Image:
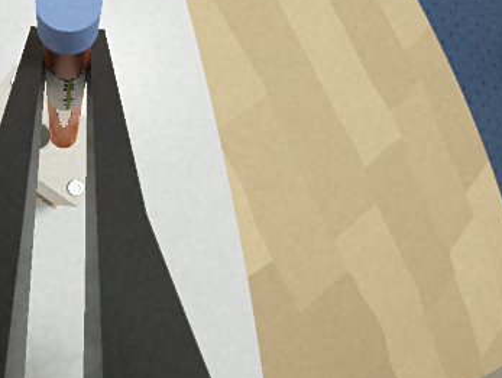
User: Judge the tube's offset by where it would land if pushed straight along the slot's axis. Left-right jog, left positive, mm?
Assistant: 1.8 mm
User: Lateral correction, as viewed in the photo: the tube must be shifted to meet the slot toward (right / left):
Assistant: Left
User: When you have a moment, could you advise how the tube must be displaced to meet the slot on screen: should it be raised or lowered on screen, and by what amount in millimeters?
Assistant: Raised, 4.3 mm
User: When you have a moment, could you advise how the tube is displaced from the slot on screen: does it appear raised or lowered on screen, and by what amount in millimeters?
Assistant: Lowered, 4.3 mm
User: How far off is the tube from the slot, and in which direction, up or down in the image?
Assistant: 4.3 mm down
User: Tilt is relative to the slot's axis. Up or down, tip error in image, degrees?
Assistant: Down 6.9°
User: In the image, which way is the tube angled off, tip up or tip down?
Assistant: Tip down
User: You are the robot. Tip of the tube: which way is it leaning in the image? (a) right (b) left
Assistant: a
